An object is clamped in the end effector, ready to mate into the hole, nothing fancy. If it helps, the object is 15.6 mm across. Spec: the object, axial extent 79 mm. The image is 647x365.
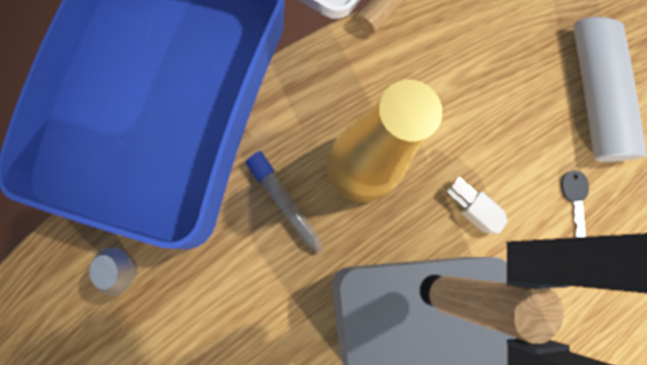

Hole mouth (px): (434, 290)
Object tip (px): (447, 294)
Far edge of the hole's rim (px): (449, 294)
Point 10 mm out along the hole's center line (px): (441, 292)
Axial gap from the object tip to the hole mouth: 30 mm
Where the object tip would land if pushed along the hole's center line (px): (427, 289)
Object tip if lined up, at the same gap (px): (455, 295)
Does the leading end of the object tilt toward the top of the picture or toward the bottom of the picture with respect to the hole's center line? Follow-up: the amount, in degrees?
Down, 0.1°
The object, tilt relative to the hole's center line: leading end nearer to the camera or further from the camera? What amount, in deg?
Further, 0.2°
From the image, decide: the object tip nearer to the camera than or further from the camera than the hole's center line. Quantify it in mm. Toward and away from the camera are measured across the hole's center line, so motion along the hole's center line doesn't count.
Nearer, 4 mm
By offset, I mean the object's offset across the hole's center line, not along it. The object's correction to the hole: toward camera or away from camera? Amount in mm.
Away from camera, 4 mm.
